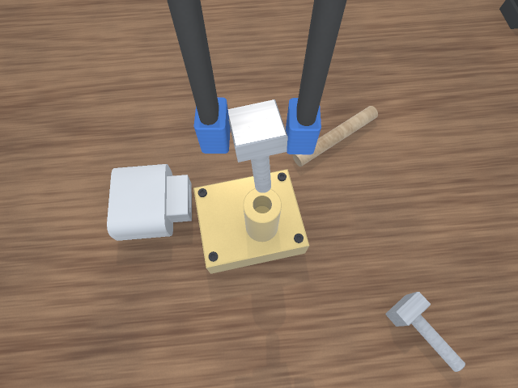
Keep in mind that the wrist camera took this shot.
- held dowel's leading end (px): (263, 186)
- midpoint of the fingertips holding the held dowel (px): (257, 139)
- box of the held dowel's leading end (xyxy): [255, 179, 271, 193]
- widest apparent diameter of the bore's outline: 19 px
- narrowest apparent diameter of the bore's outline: 18 px
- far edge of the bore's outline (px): (262, 195)
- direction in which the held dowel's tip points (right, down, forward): [0.09, 0.52, 0.85]
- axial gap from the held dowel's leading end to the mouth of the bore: 19 mm
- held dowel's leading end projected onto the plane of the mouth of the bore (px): (262, 200)

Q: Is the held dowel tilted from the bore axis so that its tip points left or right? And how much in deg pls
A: right, 4°

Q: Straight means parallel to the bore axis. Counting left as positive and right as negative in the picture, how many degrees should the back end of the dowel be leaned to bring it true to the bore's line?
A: -4°

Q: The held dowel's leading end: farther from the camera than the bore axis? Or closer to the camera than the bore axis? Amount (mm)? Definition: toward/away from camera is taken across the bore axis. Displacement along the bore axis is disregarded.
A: farther, 2 mm

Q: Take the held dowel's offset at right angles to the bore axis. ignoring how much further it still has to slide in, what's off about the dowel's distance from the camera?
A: it's too far

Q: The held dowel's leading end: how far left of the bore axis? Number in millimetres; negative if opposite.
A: 0

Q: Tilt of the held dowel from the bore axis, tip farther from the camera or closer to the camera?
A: closer

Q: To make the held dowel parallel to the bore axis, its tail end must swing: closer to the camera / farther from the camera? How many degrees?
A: closer, 8°

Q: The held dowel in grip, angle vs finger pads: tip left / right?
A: right
